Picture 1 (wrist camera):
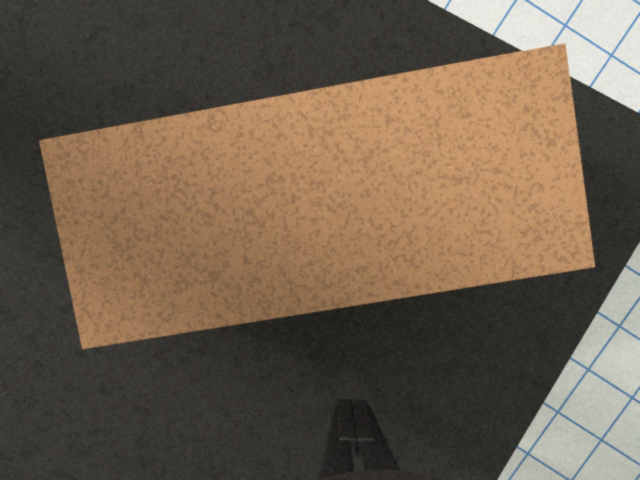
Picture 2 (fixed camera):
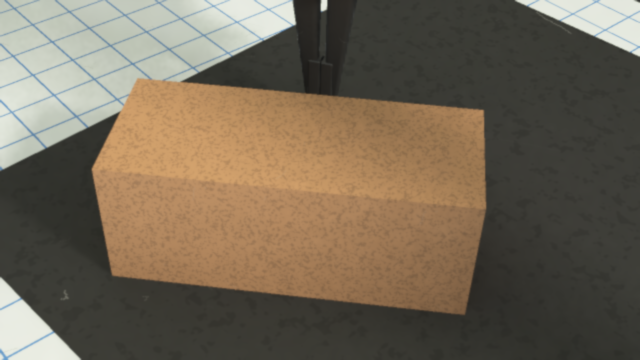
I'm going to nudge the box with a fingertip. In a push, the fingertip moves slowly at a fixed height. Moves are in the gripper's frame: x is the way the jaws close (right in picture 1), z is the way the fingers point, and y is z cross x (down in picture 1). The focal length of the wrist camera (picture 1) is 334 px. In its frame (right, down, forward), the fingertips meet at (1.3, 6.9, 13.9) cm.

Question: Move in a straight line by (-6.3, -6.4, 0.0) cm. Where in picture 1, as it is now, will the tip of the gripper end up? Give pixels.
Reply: (200, 251)

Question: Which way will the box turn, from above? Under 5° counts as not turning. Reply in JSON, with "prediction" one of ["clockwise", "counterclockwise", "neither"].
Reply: {"prediction": "clockwise"}

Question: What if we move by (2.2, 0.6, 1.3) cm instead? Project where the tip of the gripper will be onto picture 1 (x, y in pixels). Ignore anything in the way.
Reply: (398, 405)

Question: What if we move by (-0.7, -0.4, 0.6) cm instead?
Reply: (335, 390)
